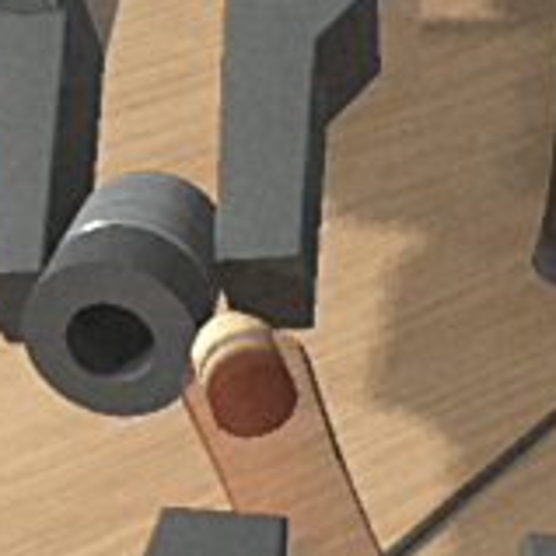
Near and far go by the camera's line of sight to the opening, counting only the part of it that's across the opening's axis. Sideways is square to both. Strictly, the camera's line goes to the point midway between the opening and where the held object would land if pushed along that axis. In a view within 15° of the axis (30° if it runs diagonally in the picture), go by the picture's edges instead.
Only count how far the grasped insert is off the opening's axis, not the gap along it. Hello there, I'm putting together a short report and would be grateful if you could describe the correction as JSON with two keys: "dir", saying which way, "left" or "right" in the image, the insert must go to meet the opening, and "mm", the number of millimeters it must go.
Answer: {"dir": "left", "mm": 11.3}
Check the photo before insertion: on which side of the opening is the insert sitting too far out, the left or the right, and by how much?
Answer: The right, 11.3 mm
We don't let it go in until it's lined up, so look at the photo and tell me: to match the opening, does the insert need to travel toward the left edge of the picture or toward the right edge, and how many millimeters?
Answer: Toward the left edge, 11.3 mm
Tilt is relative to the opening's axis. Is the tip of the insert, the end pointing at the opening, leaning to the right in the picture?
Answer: No
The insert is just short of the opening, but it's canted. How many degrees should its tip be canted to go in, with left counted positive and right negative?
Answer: -21°
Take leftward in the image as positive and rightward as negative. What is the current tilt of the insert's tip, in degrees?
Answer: 21°
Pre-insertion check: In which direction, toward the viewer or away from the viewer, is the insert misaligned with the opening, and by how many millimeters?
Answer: Toward the viewer, 6.3 mm
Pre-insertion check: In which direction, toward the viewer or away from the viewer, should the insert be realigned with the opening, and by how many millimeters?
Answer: Away from the viewer, 6.3 mm
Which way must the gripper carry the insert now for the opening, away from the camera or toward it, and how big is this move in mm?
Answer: Away from the camera, 6.3 mm.
